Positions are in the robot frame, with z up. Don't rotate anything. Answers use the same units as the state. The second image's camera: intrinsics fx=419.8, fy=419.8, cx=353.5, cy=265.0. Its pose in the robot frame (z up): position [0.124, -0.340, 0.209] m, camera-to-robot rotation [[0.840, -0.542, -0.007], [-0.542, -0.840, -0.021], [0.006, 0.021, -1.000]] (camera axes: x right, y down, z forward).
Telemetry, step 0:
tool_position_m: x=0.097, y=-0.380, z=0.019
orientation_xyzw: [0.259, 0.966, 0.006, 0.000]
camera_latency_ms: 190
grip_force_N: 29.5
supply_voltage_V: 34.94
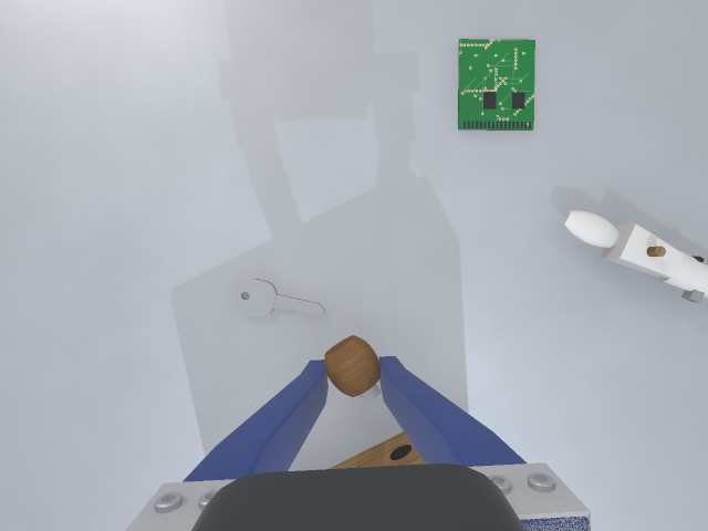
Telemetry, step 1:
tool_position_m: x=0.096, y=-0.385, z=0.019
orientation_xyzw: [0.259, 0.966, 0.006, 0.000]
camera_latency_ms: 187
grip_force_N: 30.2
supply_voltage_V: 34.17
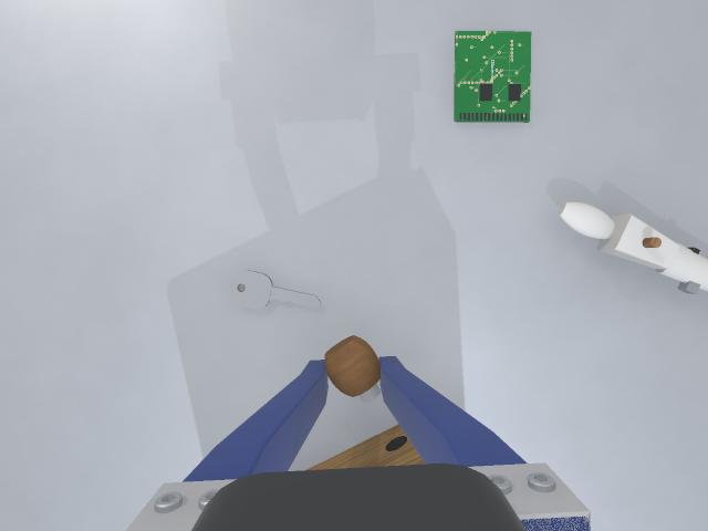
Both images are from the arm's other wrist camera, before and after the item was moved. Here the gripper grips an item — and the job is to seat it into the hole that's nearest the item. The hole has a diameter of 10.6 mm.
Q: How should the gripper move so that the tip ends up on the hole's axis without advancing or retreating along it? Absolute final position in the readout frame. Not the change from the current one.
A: x=0.096, y=-0.385, z=0.017
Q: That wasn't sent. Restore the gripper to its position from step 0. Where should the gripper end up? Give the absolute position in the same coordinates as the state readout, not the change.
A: x=0.097, y=-0.380, z=0.019
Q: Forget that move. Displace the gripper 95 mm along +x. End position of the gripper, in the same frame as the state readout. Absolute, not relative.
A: x=0.191, y=-0.385, z=0.019
